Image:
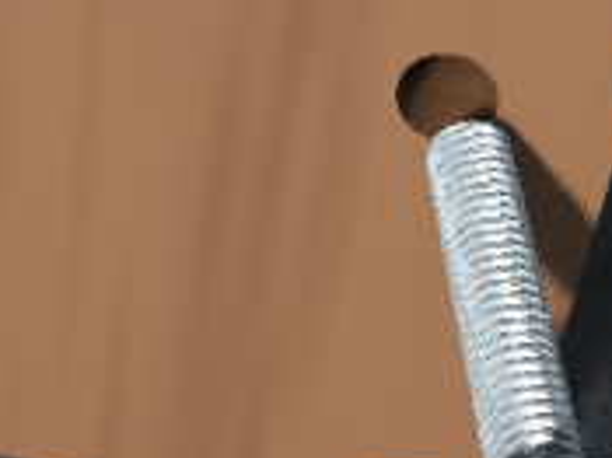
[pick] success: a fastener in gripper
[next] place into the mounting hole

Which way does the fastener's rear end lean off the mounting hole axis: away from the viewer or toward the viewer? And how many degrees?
away, 4°

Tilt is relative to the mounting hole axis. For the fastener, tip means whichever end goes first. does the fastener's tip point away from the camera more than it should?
no

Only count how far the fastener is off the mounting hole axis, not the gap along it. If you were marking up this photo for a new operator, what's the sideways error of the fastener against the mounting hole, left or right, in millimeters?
Right, 1.9 mm

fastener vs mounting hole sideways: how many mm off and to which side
1.9 mm, right

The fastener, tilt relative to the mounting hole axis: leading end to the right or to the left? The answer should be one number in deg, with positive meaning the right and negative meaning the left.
-12

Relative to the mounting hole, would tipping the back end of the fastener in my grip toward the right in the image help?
No

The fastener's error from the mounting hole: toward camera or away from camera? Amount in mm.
Away from camera, 2.4 mm.

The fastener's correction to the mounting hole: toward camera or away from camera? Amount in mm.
Toward camera, 2.4 mm.
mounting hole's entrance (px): (447, 98)
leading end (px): (468, 152)
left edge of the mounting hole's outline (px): (395, 91)
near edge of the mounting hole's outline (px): (452, 53)
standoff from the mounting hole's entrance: 2.7 mm
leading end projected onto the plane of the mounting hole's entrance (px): (470, 130)
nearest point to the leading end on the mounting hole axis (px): (444, 120)
